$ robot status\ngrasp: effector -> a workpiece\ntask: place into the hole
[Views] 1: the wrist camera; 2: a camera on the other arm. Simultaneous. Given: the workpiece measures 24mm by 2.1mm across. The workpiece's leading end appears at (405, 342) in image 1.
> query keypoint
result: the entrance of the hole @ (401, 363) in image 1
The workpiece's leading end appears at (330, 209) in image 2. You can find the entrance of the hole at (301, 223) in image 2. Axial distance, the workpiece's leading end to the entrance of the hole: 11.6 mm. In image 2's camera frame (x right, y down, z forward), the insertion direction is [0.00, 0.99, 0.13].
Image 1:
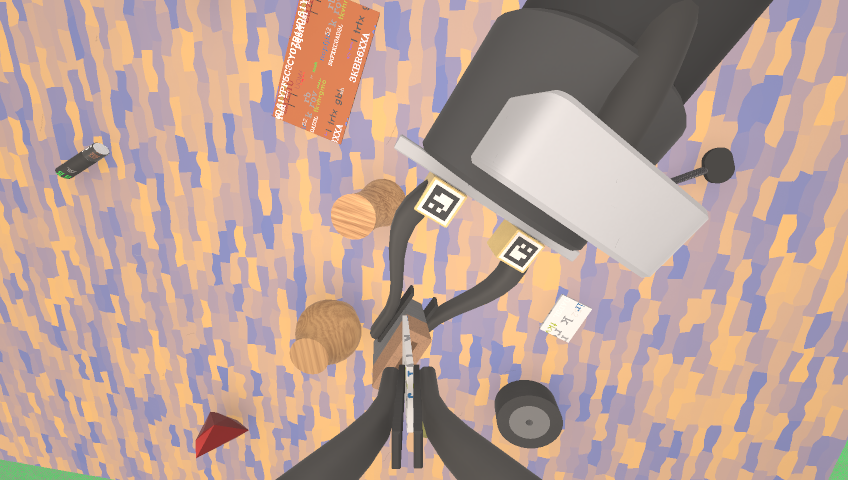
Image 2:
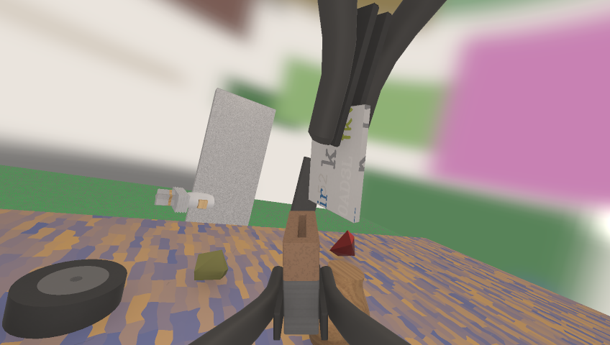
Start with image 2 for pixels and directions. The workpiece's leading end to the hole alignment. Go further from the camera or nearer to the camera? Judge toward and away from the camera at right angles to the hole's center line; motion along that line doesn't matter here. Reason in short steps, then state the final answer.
Image 2: leading end at (330, 209), hole at (301, 223)
Image 1: leading end at (405, 342), hole at (401, 363)
Let g be the gap along the axis, d the offset away from image 2's camera, and s the offset to the right in image 2
s ≈ 10.4 mm
In image 2 it looks 4.5 mm out along the axis: 0.93 g + 0.36 d - 0.02 s = 4.5
In image 1 it looks 2.3 mm across the axis (right is positive): -0.62 d - 0.79 s = 2.3
Solving: g = 11.6 mm, d = -17.0 mm
So: Further

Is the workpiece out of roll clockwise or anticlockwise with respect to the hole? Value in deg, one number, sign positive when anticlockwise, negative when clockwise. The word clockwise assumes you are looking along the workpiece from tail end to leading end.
31
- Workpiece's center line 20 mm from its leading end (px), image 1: (407, 374)
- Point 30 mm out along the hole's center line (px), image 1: (407, 418)
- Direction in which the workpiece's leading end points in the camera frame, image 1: [-0.11, -0.23, 0.97]
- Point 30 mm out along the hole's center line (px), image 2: (301, 151)
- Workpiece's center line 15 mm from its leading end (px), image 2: (333, 164)
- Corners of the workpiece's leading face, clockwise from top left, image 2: (308, 199), (313, 199), (359, 222), (353, 223)
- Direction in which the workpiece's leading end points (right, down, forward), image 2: [-0.05, 0.99, 0.16]
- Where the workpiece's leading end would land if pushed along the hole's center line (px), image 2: (329, 243)
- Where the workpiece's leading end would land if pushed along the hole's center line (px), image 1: (402, 326)

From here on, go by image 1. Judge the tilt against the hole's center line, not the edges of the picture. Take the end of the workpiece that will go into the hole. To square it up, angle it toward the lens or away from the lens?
Toward the lens

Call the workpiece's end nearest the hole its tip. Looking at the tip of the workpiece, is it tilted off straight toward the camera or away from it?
Away

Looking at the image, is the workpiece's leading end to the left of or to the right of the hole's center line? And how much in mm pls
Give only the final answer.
2.5 mm right

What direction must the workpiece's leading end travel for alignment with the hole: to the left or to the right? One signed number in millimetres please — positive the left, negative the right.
2.5
